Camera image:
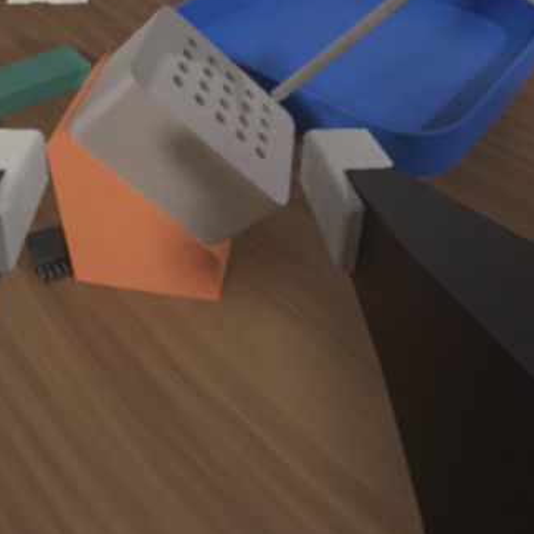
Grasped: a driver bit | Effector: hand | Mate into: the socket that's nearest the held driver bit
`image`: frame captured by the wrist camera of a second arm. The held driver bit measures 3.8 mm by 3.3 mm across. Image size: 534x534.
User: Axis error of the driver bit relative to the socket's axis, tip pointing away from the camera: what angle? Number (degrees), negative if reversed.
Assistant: 0

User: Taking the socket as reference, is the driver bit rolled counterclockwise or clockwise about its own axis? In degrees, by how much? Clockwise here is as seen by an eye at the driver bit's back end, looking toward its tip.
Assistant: Unclear from this view: probably between 9 degrees clockwise and 46 degrees counterclockwise. A closer look or another angle would help.
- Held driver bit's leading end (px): (275, 96)
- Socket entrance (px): (244, 120)
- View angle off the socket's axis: 62 degrees
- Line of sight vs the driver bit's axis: 65 degrees
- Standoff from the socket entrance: 12 mm
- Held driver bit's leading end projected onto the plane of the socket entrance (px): (244, 120)
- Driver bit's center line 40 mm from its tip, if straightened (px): (391, 4)
